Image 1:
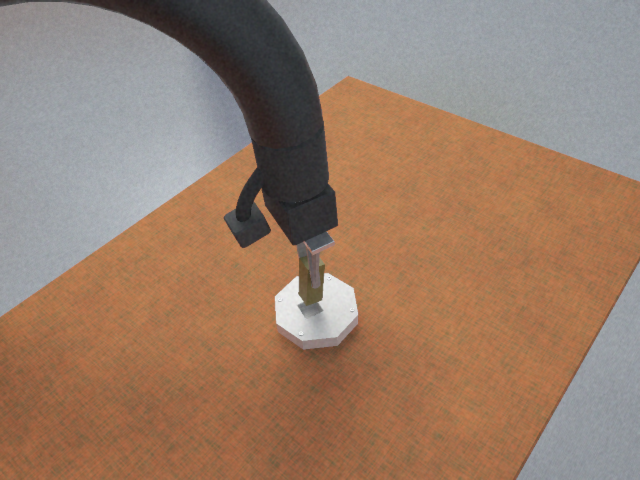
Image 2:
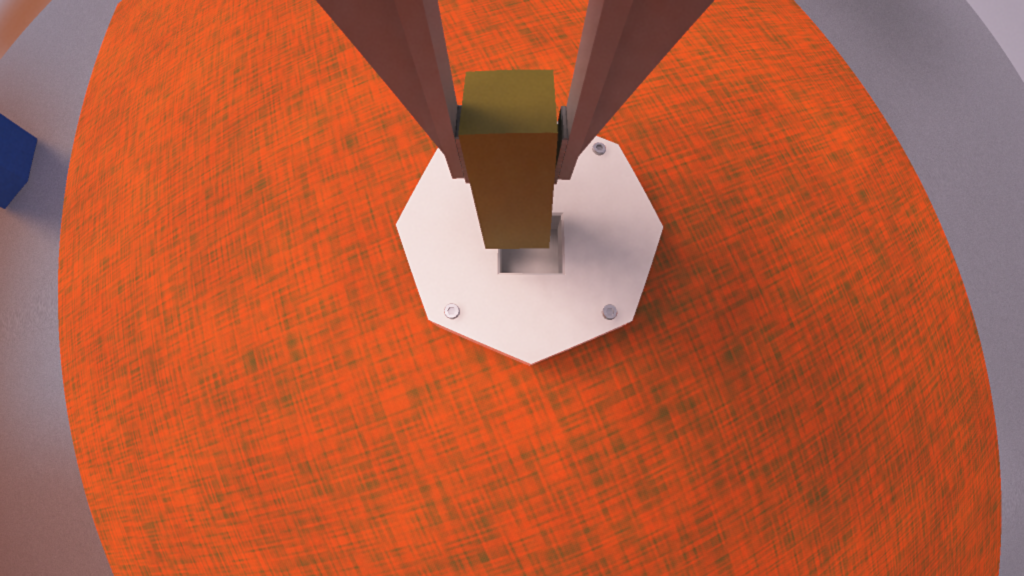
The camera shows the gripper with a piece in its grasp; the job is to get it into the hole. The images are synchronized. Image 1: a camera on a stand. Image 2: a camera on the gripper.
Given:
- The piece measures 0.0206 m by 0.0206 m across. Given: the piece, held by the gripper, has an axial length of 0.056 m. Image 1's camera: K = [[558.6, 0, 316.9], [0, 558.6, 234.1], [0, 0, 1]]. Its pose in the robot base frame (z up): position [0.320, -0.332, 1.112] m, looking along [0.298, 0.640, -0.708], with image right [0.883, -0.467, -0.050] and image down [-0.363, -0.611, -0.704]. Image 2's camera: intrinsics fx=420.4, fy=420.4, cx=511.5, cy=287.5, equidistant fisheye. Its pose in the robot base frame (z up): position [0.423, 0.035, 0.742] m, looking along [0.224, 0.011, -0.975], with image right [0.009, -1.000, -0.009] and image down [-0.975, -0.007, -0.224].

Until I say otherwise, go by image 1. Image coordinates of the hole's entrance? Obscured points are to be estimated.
[310, 307]
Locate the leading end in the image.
[310, 297]
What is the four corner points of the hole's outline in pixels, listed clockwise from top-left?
[297, 305], [314, 297], [323, 310], [305, 318]
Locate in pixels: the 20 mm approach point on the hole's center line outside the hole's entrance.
[309, 297]
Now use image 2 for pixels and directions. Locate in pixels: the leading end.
[517, 220]
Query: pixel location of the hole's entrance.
[531, 242]
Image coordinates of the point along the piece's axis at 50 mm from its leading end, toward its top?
[509, 116]
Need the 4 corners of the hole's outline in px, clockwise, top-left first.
[500, 214], [561, 214], [562, 272], [499, 272]
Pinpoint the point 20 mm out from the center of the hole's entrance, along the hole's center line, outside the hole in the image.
[533, 221]
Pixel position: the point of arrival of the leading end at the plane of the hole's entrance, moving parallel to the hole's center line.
[517, 233]
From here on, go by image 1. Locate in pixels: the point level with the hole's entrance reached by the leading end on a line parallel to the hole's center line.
[310, 303]
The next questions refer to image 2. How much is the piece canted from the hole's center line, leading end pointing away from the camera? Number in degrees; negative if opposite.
-7
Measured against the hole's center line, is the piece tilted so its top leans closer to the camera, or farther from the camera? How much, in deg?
farther, 7°
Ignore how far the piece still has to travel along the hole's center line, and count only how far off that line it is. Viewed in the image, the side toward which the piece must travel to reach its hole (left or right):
Right
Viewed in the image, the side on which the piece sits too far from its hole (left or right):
Left
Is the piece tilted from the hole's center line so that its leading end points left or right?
right
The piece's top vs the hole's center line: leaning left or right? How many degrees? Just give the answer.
left, 3°
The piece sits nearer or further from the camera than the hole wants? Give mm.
Further, 3.3 mm.
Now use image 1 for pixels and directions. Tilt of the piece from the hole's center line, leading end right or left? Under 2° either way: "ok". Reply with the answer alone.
left
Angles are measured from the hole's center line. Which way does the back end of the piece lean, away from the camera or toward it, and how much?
Away from the camera, 5 degrees.
